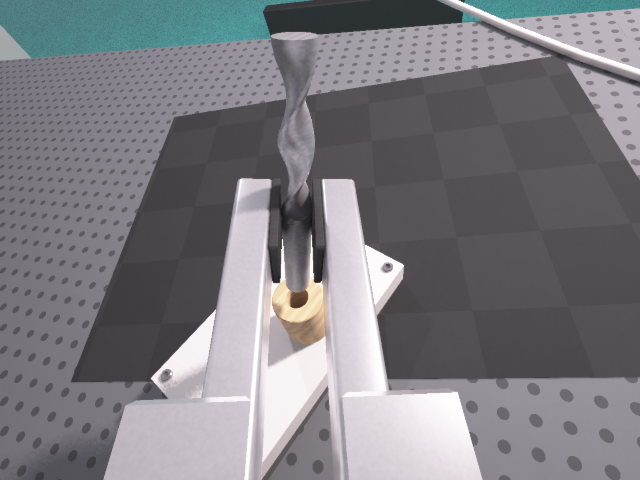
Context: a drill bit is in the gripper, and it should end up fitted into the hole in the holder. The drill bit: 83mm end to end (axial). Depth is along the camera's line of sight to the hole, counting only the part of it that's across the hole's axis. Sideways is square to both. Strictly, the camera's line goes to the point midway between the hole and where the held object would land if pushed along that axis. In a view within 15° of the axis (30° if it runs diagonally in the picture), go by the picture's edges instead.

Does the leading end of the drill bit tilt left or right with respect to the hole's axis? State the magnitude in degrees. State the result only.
left, 12°

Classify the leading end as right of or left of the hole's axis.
right

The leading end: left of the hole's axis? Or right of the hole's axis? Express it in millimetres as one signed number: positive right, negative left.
+2.4

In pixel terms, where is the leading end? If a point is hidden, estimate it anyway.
(297, 283)

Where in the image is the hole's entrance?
(297, 297)

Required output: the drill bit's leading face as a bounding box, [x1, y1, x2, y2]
[288, 275, 307, 291]

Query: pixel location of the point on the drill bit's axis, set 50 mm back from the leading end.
(296, 177)

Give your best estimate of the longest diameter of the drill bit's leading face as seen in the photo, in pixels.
19 px

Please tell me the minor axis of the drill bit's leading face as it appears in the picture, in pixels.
16 px

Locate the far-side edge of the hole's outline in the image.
(293, 288)

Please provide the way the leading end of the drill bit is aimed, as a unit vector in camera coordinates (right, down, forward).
[-0.05, 0.65, 0.76]

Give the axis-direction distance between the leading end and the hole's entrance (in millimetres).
11.2 mm

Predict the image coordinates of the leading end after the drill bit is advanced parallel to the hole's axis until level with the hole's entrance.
(303, 296)

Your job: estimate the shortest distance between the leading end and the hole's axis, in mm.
2.5 mm

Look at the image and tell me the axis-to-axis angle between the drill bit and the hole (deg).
12°
